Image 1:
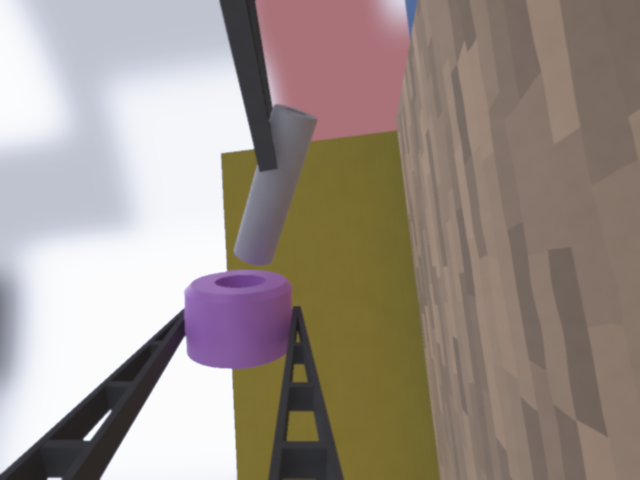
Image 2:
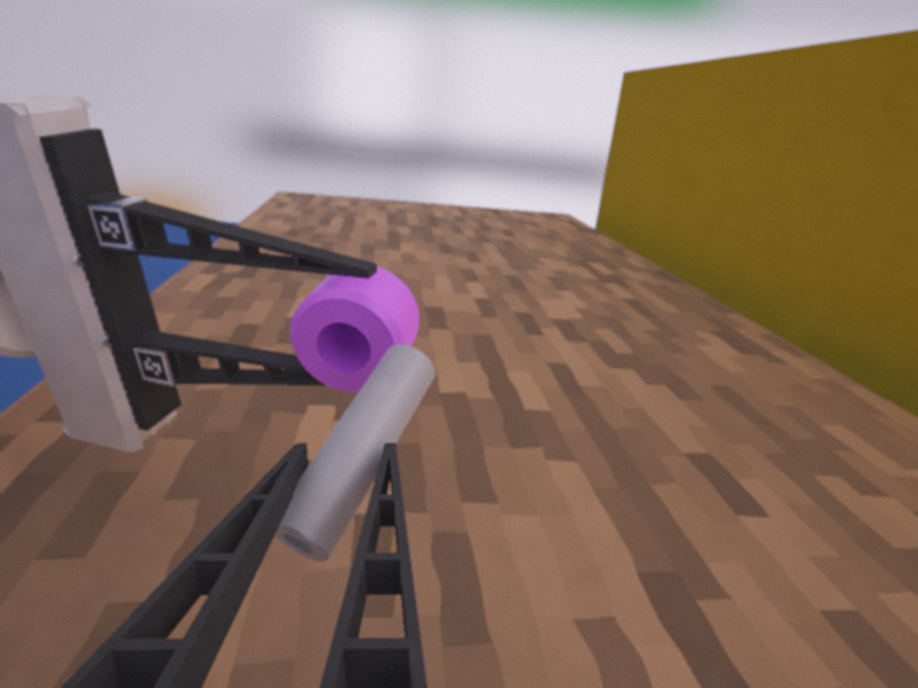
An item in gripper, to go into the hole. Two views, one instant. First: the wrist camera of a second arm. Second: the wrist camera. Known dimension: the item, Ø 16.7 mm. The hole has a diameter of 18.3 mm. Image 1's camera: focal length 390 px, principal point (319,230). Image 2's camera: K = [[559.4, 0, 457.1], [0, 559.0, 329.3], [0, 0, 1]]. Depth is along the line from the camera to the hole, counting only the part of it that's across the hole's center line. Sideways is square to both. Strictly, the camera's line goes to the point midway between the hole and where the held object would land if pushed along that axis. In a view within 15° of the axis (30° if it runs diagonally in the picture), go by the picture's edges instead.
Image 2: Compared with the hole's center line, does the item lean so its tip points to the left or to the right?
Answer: right
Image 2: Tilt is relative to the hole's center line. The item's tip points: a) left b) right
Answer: b
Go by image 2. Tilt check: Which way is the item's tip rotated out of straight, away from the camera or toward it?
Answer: The tip is rotated 23.6° toward the camera.
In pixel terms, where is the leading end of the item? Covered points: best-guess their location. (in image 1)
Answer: (253,254)
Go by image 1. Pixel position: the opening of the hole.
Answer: (240,280)
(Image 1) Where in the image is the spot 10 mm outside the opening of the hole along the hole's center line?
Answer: (239,253)
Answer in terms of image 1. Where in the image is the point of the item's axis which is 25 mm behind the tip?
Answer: (269,201)
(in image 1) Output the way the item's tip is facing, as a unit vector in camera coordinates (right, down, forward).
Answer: [-0.32, 0.87, 0.37]
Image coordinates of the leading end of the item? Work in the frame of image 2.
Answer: (411,363)
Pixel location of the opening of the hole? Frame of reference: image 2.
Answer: (343,348)
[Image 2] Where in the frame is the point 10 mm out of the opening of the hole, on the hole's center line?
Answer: (332,363)
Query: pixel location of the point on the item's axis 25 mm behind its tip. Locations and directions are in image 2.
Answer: (371,427)
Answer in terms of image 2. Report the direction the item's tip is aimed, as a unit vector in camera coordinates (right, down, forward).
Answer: [0.40, -0.67, 0.62]
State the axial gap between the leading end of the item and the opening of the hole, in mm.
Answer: 5.2 mm
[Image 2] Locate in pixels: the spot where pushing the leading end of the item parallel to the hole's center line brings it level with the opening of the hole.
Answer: (414,355)
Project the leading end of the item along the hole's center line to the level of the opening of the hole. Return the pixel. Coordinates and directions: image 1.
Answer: (253,266)
